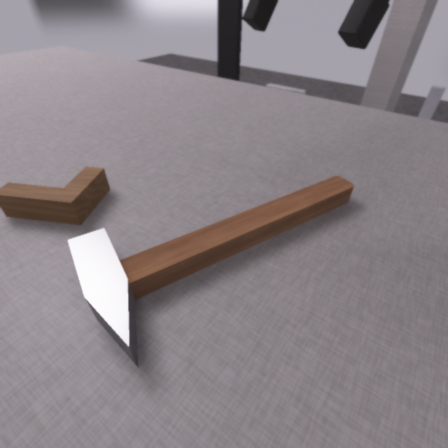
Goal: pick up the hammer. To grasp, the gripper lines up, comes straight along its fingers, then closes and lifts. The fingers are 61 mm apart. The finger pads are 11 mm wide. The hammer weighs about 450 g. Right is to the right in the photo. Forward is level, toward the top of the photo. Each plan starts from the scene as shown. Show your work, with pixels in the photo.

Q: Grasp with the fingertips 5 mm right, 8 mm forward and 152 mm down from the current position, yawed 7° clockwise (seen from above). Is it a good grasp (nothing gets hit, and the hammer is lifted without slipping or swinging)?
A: Open fingertips: (251, 209) and (290, 247)
Their height above the table: -7 mm
Way in: a finger hits the table at (255, 196).
Answer: No

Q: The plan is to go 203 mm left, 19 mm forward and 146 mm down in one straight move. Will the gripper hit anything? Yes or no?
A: Path of the gripper's tip: (295, 32) to (48, 212)
Height above the table: 146 mm to 0 mm
After 202 mm, a finger hits the L-shaped part at (77, 174).
Answer: Yes

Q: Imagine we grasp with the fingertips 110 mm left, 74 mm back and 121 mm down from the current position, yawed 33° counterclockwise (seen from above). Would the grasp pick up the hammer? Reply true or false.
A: Open fingertips: (74, 259) and (153, 287)
Their height above the table: 25 mm
Way in: a finger hits the hammer at (80, 250).
Answer: false

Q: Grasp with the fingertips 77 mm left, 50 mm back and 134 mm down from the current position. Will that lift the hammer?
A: Open fingertips: (153, 236) and (193, 287)
Their height above the table: 11 mm
Way in: clear.
The fingers overlap it by 12 mm from their tips.
Width at the pads: 23 mm
Once gripped, the pads press on it head-on.
Weight: about 450 g
Center of mass: (129, 273)
The pads can hold that.
Answer: Yes
